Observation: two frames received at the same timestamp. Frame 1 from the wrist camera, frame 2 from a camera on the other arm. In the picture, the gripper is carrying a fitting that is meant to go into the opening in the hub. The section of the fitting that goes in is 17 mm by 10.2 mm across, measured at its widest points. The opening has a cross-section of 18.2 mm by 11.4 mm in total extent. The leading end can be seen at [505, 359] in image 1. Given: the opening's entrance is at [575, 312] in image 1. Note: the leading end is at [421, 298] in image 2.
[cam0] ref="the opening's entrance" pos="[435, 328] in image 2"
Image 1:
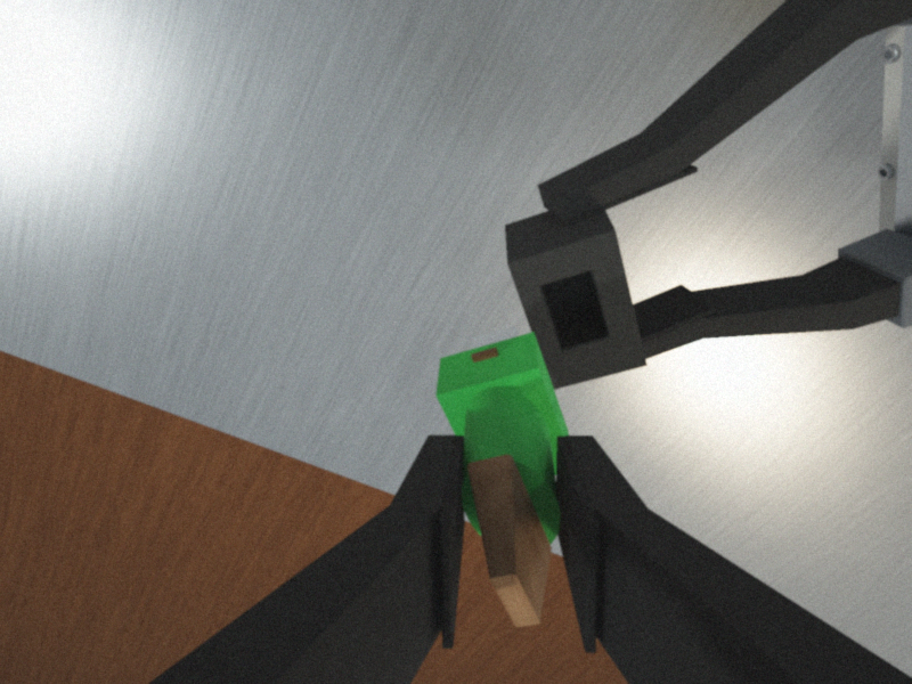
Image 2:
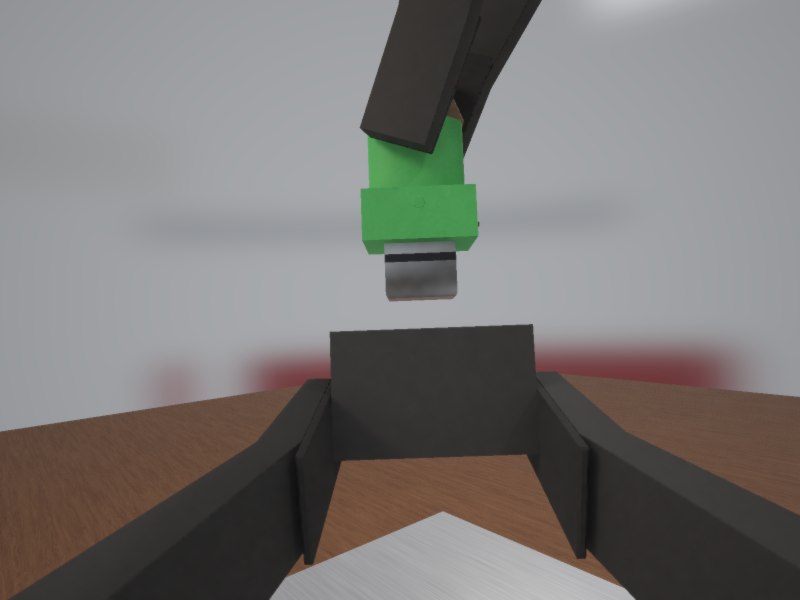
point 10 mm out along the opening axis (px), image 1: [581, 335]
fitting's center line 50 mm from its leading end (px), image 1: [513, 542]
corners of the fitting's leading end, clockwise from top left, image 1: [473, 337], [514, 325], [535, 381], [496, 391]
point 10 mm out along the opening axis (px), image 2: [433, 281]
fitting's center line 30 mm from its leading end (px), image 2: [416, 180]
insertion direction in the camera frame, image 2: [0.04, 1.00, -0.08]
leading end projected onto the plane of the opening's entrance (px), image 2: [422, 330]
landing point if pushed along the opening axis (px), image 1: [504, 341]
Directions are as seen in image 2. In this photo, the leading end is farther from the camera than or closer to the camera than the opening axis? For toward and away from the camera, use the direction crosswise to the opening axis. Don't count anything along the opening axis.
farther
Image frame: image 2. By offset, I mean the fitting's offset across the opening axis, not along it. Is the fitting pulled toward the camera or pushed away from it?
pushed
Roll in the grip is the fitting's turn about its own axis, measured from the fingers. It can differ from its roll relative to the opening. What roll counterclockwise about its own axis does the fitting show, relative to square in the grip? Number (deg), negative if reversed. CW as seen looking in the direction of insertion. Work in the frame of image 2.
+18
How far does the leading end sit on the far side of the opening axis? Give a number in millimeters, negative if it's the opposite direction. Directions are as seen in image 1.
+5.0
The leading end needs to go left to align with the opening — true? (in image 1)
no
